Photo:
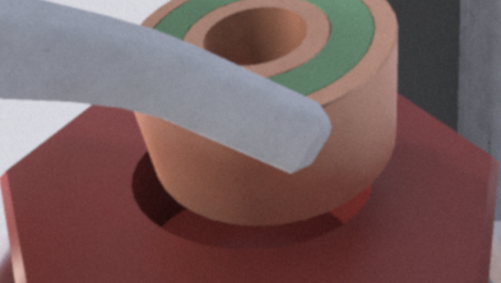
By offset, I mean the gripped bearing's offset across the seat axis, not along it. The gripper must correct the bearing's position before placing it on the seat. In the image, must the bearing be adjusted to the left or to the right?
To the left
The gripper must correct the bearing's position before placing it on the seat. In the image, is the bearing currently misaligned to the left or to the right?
To the right
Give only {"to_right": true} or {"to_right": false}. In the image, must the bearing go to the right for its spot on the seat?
{"to_right": false}
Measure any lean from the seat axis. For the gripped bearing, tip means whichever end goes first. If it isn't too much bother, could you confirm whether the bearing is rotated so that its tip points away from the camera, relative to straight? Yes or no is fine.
Yes
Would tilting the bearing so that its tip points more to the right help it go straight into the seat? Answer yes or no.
no
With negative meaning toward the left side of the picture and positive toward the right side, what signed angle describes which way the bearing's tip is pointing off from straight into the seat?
+7°
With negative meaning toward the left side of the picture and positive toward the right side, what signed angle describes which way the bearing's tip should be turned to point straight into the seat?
-7°
